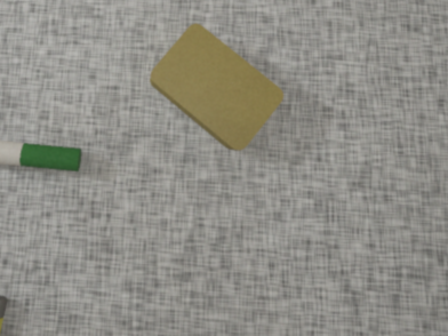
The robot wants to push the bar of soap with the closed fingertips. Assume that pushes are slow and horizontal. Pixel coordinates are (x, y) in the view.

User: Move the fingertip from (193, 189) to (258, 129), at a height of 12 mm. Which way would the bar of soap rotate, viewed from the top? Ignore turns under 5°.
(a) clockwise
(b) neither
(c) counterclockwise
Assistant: c
